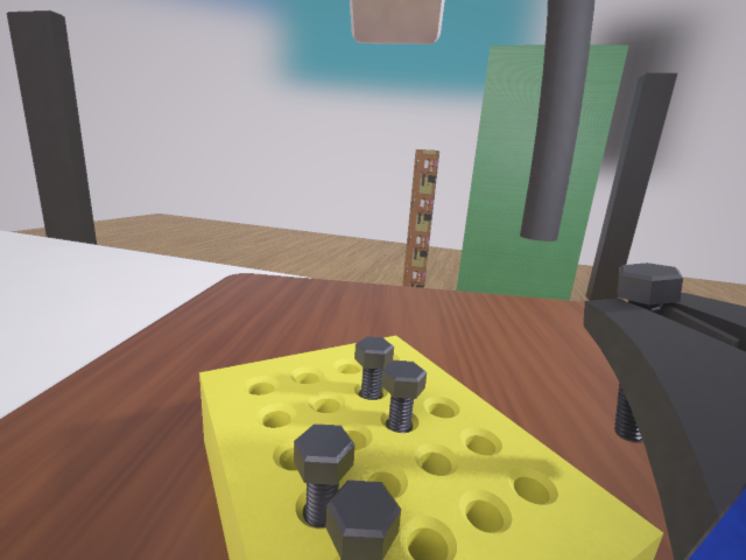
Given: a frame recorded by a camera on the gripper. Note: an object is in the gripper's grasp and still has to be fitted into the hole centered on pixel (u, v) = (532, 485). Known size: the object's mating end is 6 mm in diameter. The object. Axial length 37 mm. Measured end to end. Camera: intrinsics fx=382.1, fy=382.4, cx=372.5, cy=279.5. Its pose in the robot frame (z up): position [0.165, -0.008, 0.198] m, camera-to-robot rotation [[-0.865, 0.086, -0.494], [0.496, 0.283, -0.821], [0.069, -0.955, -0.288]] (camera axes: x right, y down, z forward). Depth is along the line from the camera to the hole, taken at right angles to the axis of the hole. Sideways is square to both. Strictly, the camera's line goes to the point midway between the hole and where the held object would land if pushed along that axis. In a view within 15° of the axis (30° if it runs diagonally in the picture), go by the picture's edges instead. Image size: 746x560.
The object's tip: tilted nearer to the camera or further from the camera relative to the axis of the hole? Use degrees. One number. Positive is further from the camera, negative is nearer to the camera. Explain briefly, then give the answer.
If it were straight, the object would be seen about 60° from end-on
It's seen about 54° from end-on
Its tail end leans 60 - 54 = 6° nearer to the camera, so its tip points further from the camera
Final answer: 6
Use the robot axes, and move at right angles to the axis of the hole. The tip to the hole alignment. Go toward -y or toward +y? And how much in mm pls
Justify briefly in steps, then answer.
Move to the right ≈ -14.3 mm, along [-0.41, 0.91, 0.00]
Move further from the camera ≈ -16.7 mm, along [-0.91, -0.41, 0.00]
y: -14.3 × 0.91 + -16.7 × -0.41 = -6.2 mm
Final answer: -y, 6.2 mm
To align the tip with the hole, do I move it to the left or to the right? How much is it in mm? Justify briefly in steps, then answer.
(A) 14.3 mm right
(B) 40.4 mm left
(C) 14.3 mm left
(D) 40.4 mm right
Tip at [630, 434], hole at [532, 485]
Gap along the axis ≈ 9.9 mm
Pushed straight in, it lands at [618, 471]
Its miss has a component of 80.4 px to the right
Scale that way ≈ 5.64 px/mm
Offset = 80.4 / 5.64 = 14.3 mm
Final answer: C
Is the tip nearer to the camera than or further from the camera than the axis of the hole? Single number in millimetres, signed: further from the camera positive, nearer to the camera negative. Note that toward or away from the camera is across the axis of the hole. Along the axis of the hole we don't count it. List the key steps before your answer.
Tip at [630, 434], hole at [532, 485]
Gap along the axis ≈ 9.9 mm
Pushed straight in, it lands at [618, 471]
Its miss has a component of 48.7 px further from the camera
Scale that way ≈ 2.91 px/mm
Offset = 48.7 / 2.91 = 16.7 mm
Final answer: 16.7
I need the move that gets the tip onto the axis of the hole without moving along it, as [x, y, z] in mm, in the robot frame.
[21.1, -6.2, 0.0]
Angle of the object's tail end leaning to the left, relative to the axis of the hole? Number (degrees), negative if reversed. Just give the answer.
8
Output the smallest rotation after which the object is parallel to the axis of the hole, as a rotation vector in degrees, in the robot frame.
[-5, -8, 0]
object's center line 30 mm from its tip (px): [645, 303]
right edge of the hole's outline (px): [550, 494]
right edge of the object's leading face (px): [646, 438]
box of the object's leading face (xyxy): [614, 425, 646, 443]
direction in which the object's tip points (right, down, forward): [0.10, 0.95, 0.29]
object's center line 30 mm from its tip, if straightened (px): [671, 302]
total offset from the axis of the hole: 22.0 mm
